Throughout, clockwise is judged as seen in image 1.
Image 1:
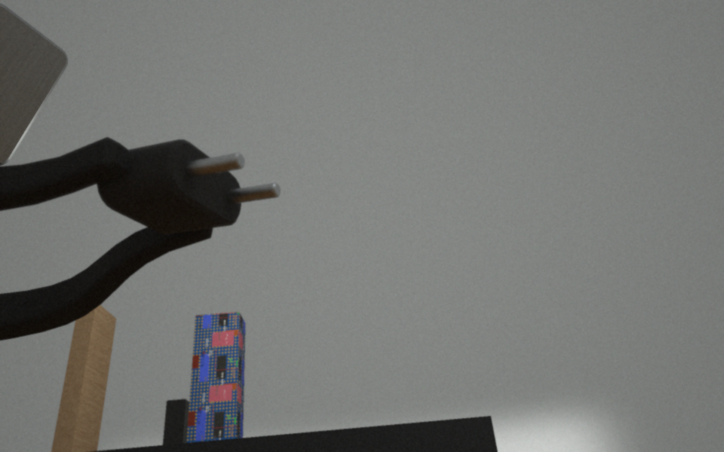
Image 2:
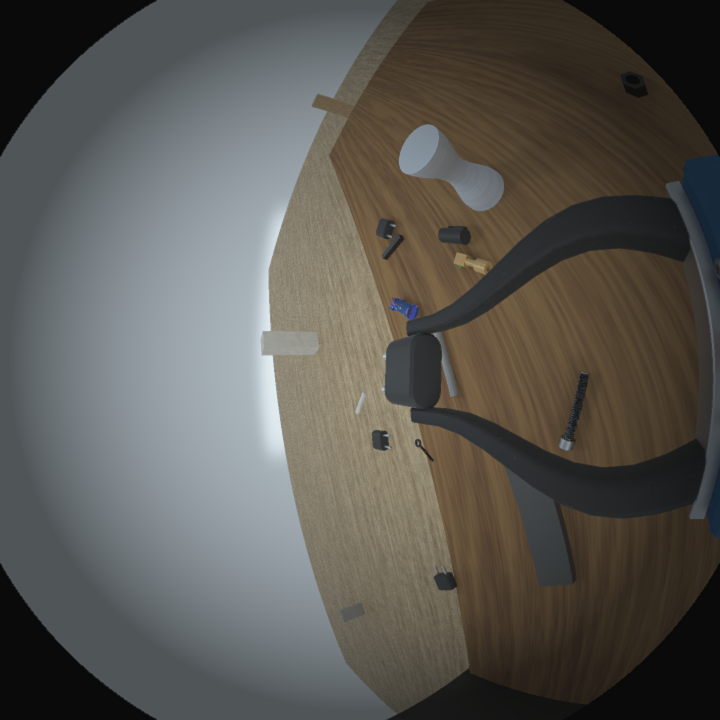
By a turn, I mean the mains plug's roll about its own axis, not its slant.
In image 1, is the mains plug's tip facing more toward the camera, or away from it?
toward
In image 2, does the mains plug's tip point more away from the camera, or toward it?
away
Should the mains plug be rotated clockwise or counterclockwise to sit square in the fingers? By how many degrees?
5 degrees clockwise
